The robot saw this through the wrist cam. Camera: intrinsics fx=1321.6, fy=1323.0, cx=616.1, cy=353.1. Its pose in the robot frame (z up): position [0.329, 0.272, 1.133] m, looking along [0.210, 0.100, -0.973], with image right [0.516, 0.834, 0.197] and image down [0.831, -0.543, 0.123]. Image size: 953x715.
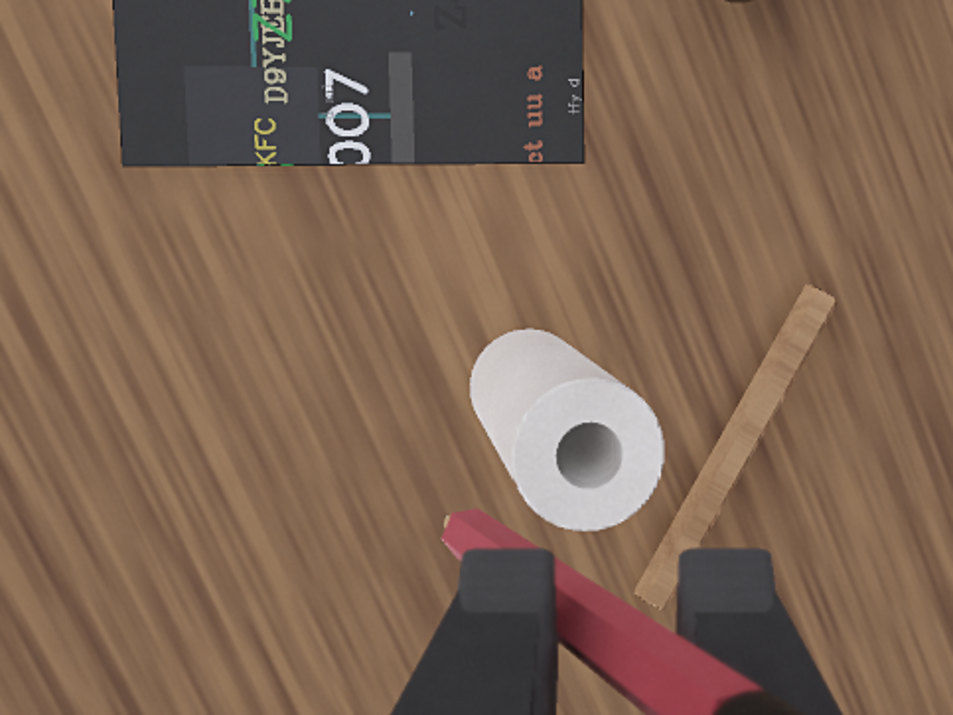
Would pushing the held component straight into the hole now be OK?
Not yet. Tilt the held component's tail end 9° left and 4° down in the image, pivoting on its leading end. Shift the held component 21.2 mm right and 7.7 mm up in the image. Then push it straight in.

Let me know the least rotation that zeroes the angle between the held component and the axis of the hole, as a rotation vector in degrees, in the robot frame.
[10, -1, 0]

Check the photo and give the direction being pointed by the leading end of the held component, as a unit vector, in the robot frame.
[-0.02, -0.17, -0.99]

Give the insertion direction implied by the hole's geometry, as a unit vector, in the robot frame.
[0.00, 0.00, -1.00]

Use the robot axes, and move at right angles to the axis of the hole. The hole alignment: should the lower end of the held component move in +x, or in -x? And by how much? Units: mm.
+x, 4.7 mm

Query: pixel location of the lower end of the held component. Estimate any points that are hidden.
(446, 518)

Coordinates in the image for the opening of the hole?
(589, 455)

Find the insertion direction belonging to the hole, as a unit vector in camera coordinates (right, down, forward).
[-0.20, -0.12, 0.97]

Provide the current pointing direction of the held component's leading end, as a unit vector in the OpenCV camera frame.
[-0.35, -0.05, 0.94]

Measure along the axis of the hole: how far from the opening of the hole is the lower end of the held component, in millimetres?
2.8 mm

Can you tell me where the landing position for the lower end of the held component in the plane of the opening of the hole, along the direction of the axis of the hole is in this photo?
(445, 513)

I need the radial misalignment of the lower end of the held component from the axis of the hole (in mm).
22.6 mm
